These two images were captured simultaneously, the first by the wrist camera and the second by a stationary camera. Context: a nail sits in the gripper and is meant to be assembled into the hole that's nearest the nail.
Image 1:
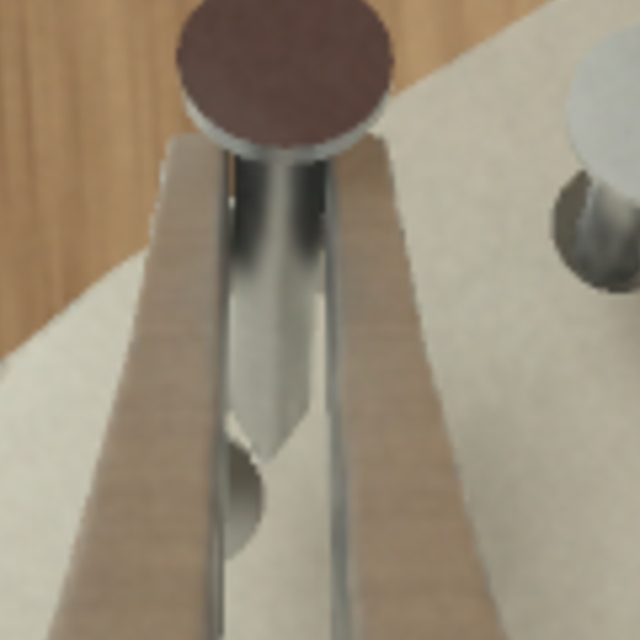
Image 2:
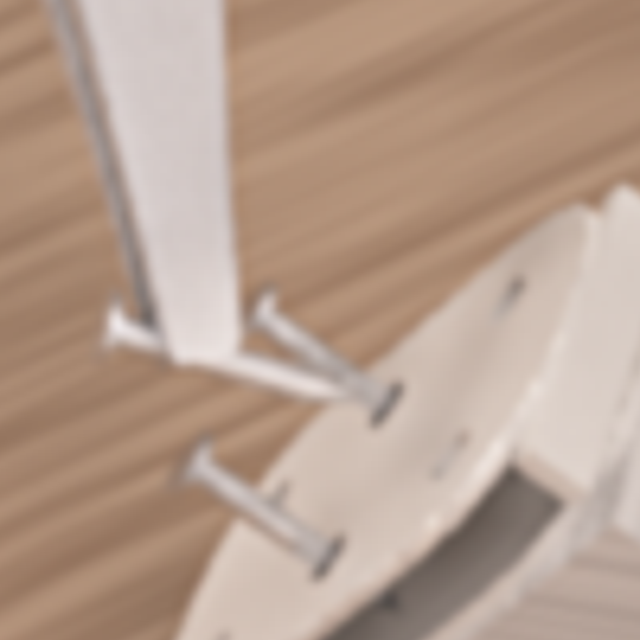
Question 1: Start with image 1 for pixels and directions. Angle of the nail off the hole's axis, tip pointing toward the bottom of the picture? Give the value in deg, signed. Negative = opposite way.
19
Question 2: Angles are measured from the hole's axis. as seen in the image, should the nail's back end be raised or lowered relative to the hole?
it should be lowered.
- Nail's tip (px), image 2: [360, 399]
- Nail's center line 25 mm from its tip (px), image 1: [282, 123]
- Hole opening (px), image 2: [450, 456]
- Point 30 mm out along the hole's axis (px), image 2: [223, 296]
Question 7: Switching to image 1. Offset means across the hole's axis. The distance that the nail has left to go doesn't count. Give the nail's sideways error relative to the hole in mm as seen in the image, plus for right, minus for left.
+3 mm
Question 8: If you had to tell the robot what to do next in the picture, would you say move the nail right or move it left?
I'd say move it left.
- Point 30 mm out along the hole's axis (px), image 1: [168, 359]
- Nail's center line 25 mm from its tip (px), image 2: [138, 337]
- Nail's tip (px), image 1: [265, 459]
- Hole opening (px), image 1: [196, 496]
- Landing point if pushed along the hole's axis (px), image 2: [440, 455]
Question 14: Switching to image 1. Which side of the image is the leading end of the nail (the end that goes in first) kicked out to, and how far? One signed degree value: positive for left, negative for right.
2°
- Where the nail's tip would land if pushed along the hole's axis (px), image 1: [268, 501]
